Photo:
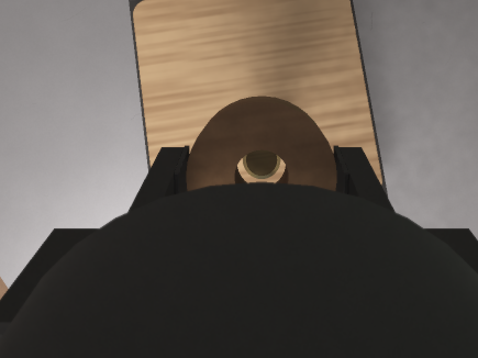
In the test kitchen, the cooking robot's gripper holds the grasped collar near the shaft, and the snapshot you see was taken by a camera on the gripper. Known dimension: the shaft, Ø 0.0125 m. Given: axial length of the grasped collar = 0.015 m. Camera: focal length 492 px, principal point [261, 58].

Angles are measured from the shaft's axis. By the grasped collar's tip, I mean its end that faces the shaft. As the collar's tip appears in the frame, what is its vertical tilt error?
Tip tilted up
